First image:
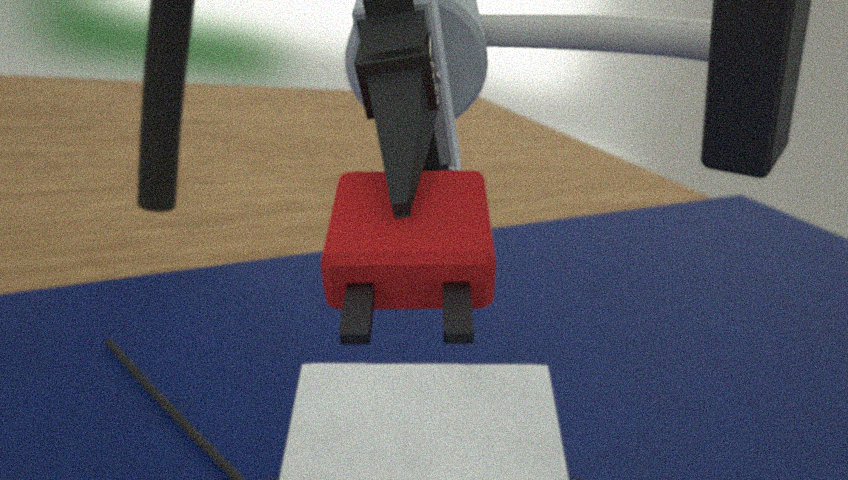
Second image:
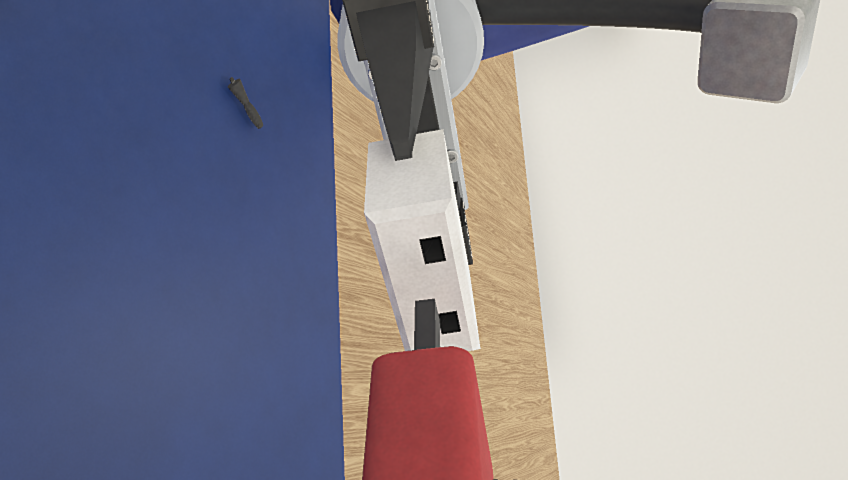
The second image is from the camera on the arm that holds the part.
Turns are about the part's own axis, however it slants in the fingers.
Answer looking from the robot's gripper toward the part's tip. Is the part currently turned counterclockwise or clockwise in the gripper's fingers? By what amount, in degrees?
8° counterclockwise
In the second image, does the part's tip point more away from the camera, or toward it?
away
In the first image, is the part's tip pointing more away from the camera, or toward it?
toward
